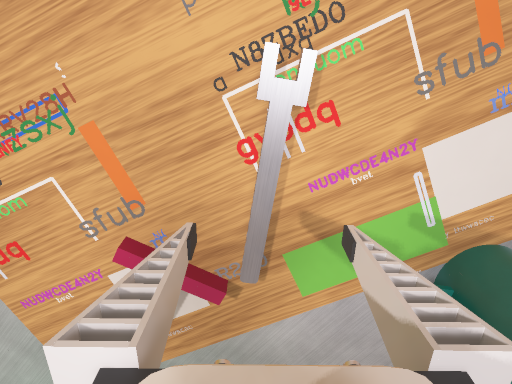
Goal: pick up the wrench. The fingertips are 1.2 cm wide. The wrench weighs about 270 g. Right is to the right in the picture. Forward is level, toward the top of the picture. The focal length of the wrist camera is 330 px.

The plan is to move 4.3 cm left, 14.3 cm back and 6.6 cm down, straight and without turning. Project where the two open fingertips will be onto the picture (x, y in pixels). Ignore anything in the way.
(171, 337) and (260, 338)

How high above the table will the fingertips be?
2.6 cm

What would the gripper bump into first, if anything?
Nothing
